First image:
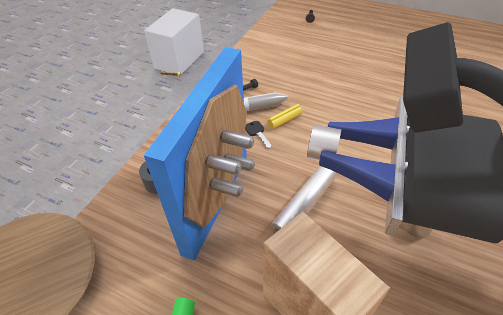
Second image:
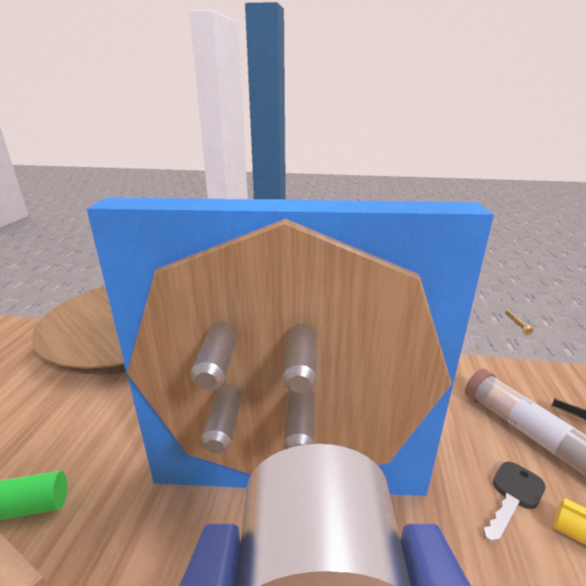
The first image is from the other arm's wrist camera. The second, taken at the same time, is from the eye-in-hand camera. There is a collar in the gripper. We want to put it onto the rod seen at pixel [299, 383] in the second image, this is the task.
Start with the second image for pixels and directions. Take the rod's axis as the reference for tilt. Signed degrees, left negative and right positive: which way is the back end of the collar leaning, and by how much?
+2.9°
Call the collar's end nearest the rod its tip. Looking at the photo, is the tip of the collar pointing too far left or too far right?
It's pointing too far left.
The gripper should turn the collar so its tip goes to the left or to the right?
So the tip goes to the right.
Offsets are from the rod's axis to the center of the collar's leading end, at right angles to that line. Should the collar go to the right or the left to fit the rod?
It should go to the left.
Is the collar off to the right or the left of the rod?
It's off to the right.
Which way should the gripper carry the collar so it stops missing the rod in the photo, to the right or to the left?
It should carry it to the left.
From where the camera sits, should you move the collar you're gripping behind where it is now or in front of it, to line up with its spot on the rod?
Behind
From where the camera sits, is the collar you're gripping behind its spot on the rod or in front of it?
In front
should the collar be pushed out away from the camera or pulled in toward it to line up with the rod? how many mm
pushed out away from the camera, 12.2 mm
